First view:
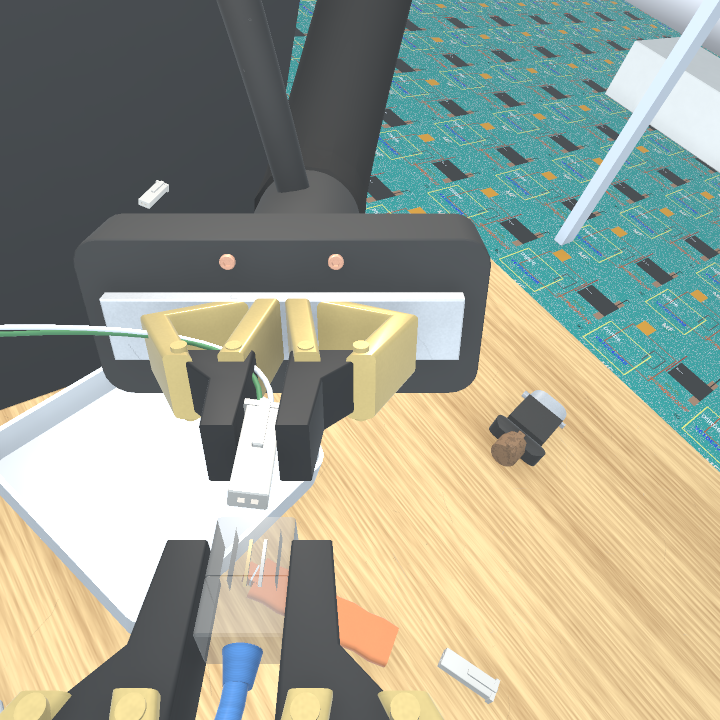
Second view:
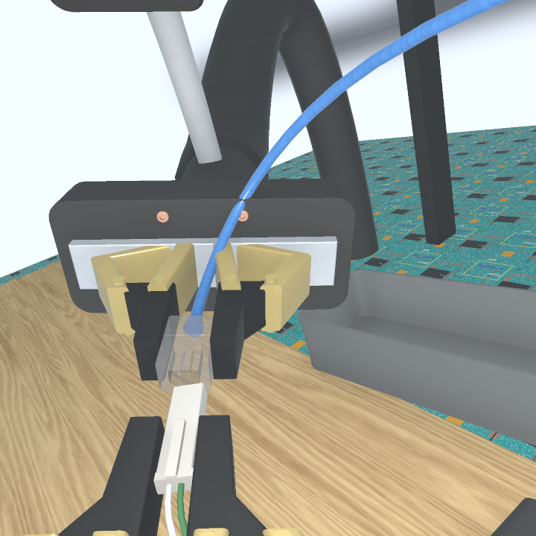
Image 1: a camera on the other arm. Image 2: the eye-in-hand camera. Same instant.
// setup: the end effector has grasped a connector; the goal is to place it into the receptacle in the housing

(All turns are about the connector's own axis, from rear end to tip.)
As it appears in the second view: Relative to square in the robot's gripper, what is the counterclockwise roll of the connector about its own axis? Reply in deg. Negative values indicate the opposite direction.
10
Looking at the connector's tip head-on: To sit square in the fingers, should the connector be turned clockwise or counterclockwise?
Counterclockwise
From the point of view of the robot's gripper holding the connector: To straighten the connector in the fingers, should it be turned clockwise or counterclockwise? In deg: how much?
Clockwise, 10°
